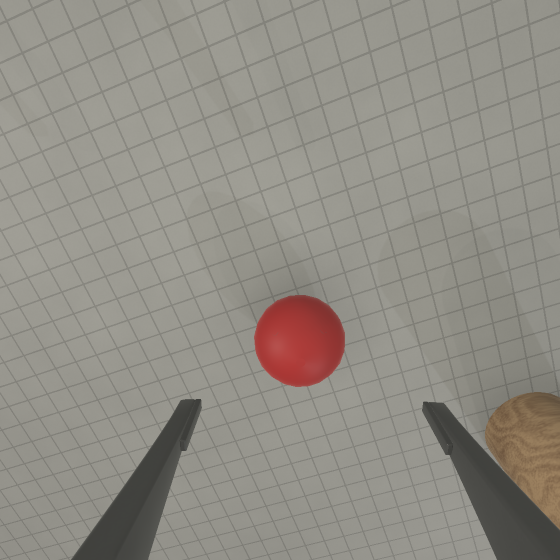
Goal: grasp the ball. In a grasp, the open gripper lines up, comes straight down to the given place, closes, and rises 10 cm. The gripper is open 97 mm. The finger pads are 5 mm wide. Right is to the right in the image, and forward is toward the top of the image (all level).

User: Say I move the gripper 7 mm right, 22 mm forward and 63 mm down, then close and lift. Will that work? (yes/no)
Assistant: no

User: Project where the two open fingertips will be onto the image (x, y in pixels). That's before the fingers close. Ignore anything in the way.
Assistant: (234, 305) and (401, 306)

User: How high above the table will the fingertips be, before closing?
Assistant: 18 mm

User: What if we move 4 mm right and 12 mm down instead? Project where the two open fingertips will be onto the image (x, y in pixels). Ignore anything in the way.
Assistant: (215, 388) and (422, 390)

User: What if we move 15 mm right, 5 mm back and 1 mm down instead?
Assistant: (235, 412) and (454, 415)
